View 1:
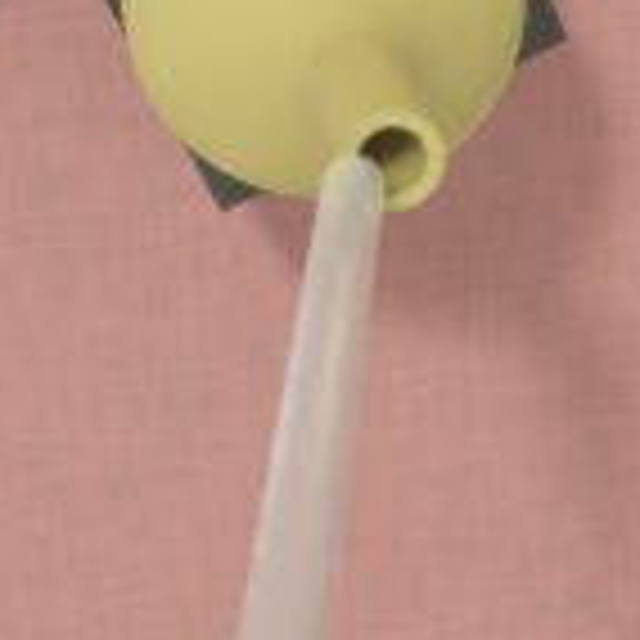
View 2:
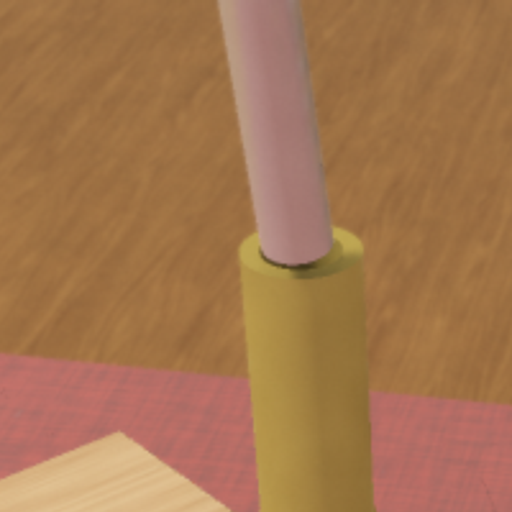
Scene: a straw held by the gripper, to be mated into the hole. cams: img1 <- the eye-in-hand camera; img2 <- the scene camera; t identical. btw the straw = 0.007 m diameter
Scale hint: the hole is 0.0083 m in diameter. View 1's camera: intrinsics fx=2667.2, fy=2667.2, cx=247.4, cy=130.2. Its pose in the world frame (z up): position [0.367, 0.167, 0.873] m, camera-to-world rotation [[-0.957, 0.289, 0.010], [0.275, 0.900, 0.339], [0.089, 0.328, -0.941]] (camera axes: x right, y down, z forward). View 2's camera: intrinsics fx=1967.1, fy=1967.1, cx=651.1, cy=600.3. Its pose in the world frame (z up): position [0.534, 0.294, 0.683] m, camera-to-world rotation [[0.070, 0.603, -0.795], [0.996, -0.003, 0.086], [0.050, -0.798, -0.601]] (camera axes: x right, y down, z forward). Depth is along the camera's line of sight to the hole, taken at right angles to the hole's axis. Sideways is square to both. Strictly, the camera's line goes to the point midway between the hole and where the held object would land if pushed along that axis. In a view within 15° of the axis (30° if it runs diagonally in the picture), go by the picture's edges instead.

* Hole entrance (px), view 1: [391, 160]
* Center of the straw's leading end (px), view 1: [353, 185]
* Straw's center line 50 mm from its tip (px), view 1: [325, 364]
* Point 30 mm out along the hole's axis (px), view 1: [432, 259]
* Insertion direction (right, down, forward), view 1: [-0.09, -0.33, 0.94]
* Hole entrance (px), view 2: [301, 250]
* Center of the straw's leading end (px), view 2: [297, 242]
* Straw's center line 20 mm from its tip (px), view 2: [268, 58]
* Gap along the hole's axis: 3.4 mm
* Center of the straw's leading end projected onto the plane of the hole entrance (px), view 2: [299, 273]
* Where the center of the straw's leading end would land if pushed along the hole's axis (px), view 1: [349, 174]

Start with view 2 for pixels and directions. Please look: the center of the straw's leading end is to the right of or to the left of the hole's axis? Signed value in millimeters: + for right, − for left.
-0.3

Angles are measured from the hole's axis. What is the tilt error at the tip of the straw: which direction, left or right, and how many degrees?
Right, 4°

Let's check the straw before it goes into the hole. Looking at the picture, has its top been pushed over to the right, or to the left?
Left

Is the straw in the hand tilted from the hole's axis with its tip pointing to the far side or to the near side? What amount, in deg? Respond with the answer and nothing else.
Far side, 9°

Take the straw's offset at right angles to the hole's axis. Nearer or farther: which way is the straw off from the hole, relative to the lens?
Nearer

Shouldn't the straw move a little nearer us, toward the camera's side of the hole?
No
